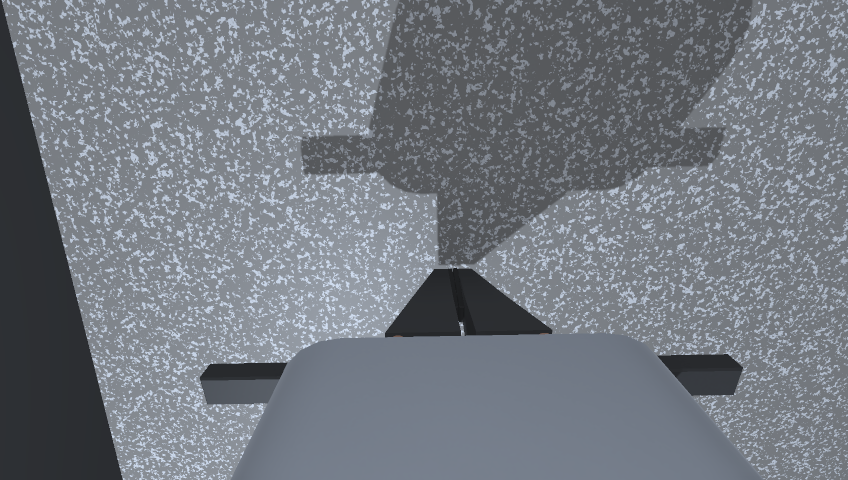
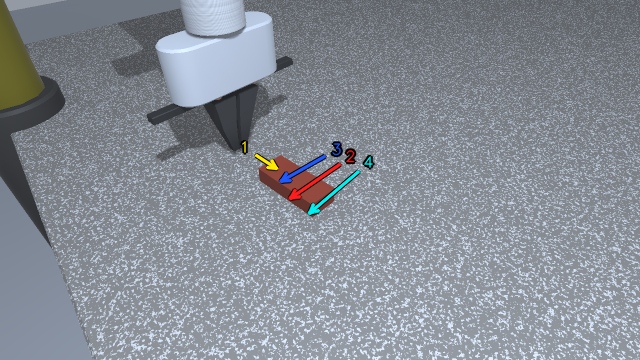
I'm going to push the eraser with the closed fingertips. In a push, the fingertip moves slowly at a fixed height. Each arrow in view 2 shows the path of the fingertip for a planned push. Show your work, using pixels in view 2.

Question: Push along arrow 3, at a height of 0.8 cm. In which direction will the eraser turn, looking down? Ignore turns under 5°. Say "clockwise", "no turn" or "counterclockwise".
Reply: Center of mass: [295, 184]
Path: [324, 156] to [281, 181]
Looking along the push, its line passes 0.9 cm right of the center of mass.
Pushing on the right turns it counterclockwise.
Answer: counterclockwise
